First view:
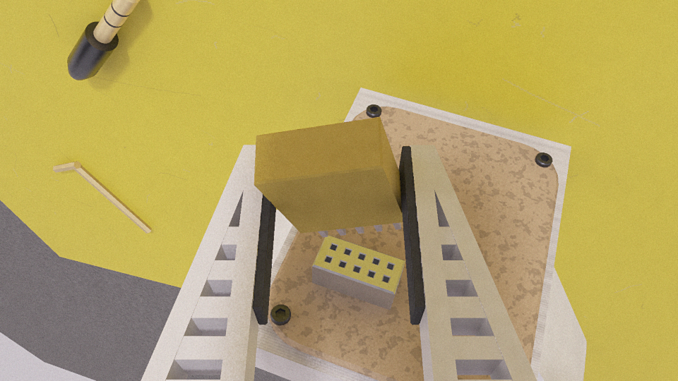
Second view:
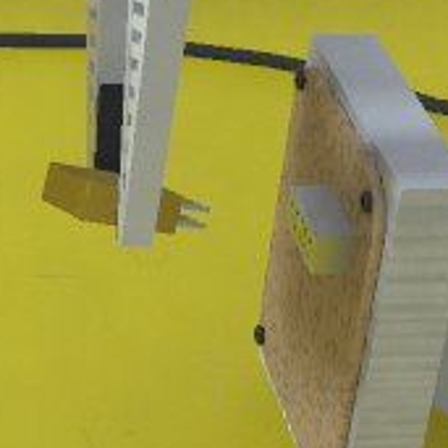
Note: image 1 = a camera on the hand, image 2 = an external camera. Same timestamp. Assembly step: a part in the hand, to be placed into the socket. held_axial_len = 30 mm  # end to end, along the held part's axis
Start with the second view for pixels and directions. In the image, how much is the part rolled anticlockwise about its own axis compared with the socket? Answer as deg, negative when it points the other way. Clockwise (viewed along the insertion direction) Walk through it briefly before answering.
Across its leading end, its midline runs from [187, 221] to [192, 199]
Matched to the socket, that would run from [185, 219] to [194, 201]
So it's rolled about 20° anticlockwise
=> +20

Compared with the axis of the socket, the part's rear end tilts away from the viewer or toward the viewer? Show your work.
If it were straight, the part would be seen about 76° from end-on
It's seen about 58° from end-on
Its rear end leans 76 - 58 = 18° toward the viewer, so its leading end points away from the viewer
=> Toward

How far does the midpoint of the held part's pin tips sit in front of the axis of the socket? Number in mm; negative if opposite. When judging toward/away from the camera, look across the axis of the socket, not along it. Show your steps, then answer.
The second view: leading end at [189, 210], socket at [299, 228]
The first view: leading end at [360, 221], socket at [359, 262]
Let g be the gap along the axis, d the offset away from the second view's camera, and s the offset downward in the second view
s ≈ -4.2 mm
In the second view it looks 22.8 mm out along the axis: 0.96 g + 0.29 d = 22.8
In the first view it looks -0.8 mm across the axis (right is positive): 0.93 d - 0.36 s = -0.8
Solving: g = 24.5 mm, d = -2.5 mm
=> +2.5

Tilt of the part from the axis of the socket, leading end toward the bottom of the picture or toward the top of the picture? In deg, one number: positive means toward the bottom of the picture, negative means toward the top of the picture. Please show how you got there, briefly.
Leading end at [189, 210]
30 mm back along its center line: [64, 190]
If it were straight, that would be at [47, 212]
The difference has a component of 21.0 px toward the top of the picture
At about 4.97 px/mm, that's 21.0 / 4.97 = 4.2 mm
Its rear end leans asin(4.2 / 30) = 8° that way, so its leading end points toward the bottom of the picture
=> +8

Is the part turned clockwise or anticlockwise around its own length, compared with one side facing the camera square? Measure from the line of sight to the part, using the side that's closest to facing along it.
Clockwise
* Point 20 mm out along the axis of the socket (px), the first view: [366, 214]
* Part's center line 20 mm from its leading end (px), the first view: [334, 179]
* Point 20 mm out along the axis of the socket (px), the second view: [208, 230]
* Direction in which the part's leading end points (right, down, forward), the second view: [0.85, 0.20, 0.48]
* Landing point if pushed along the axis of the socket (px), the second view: [302, 208]
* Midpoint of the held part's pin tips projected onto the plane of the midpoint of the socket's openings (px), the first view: [353, 280]

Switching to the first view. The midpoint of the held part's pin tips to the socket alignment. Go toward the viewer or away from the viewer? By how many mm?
4.8 mm away

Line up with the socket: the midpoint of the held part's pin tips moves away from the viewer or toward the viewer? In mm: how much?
4.8 mm away
